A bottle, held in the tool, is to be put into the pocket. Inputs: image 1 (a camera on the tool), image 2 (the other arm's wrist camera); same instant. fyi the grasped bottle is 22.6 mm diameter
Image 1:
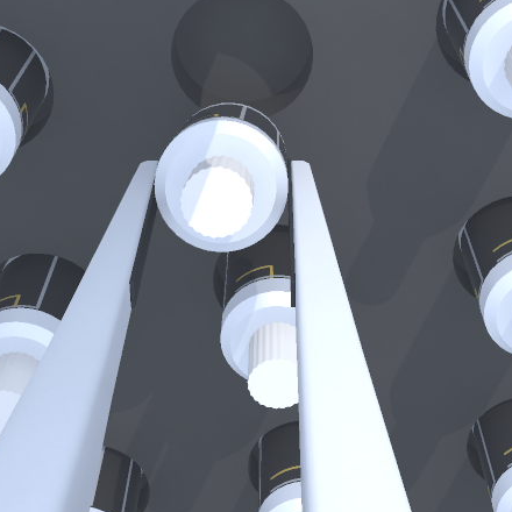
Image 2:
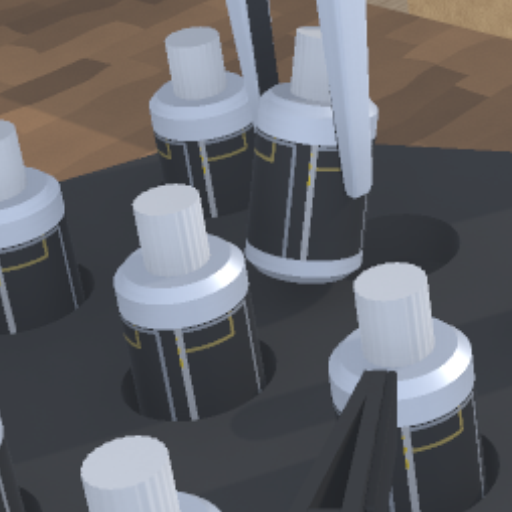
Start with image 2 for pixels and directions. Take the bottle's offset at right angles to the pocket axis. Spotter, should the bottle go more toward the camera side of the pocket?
No
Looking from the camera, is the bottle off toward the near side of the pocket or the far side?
Near side
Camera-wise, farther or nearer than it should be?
Nearer
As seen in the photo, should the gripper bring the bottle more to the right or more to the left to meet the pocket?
It should bring it more to the right.
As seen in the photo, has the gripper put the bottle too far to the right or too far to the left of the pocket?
It has put it too far to the left.
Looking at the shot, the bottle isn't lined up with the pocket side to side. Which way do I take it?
Right
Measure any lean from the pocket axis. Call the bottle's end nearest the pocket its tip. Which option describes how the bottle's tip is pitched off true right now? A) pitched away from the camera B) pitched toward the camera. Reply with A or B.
B
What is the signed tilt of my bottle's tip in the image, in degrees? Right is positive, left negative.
-13°
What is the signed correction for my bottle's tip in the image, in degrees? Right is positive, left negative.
13°
